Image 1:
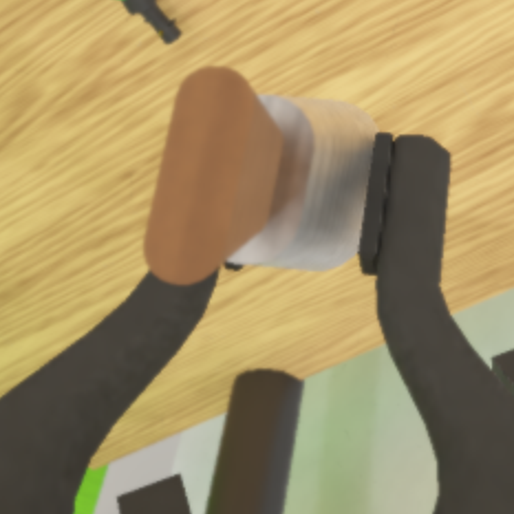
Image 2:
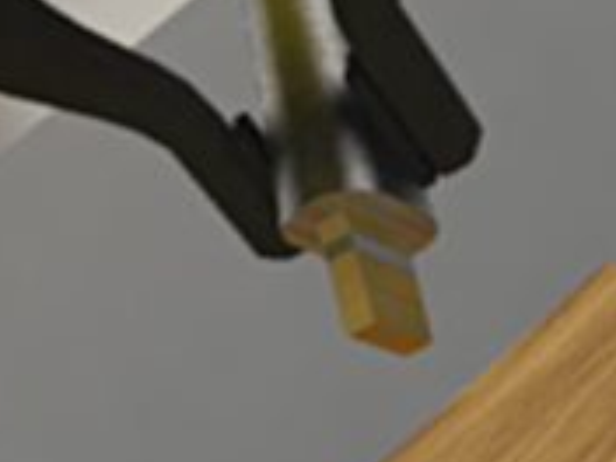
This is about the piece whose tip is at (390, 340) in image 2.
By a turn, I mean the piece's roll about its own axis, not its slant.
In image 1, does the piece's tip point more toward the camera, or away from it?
away
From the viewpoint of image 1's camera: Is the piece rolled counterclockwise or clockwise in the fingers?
clockwise
